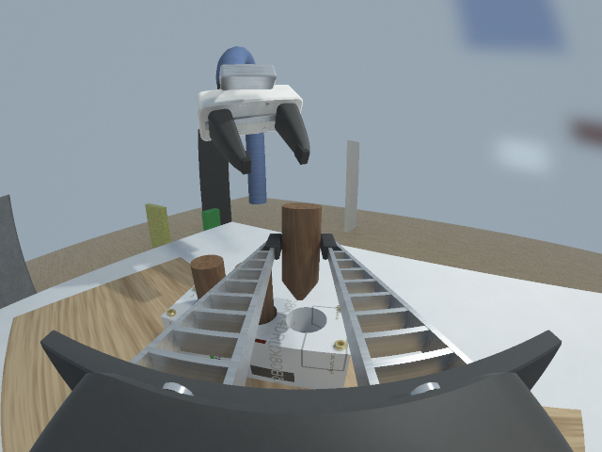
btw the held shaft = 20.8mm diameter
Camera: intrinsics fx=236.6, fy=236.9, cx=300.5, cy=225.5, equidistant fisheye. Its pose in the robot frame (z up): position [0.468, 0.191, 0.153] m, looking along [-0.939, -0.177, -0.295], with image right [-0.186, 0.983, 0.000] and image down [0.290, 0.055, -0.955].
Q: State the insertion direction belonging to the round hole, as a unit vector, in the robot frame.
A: [0.00, 0.00, -1.00]

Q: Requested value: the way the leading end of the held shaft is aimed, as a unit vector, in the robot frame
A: [0.06, -0.01, -1.00]

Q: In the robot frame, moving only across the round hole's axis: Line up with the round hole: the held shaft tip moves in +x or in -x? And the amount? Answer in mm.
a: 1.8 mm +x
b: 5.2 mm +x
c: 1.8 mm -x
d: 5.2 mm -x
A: b

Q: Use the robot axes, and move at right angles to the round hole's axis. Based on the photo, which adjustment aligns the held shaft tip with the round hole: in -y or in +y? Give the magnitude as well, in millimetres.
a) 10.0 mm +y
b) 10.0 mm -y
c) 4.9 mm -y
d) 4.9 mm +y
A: d

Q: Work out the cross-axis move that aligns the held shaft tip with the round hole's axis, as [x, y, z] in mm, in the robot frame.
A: [5.2, 4.9, 0.0]

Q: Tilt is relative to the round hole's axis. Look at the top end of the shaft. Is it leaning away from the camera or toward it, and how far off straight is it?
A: Away from the camera, 3 degrees

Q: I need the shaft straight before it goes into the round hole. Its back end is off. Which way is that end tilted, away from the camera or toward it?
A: Away from the camera.

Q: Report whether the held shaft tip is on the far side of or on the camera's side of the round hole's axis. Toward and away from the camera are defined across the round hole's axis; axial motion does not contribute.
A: far side

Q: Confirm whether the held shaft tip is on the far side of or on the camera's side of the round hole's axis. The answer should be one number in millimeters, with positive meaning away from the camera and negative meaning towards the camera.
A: 6.0
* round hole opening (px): (306, 319)
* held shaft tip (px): (299, 298)
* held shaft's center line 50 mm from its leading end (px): (301, 214)
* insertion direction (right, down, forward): [0.00, 0.96, 0.30]
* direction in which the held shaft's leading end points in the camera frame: [-0.02, 0.97, 0.24]
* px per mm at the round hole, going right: 1.7
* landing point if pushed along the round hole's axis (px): (299, 313)
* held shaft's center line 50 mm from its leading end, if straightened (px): (299, 215)
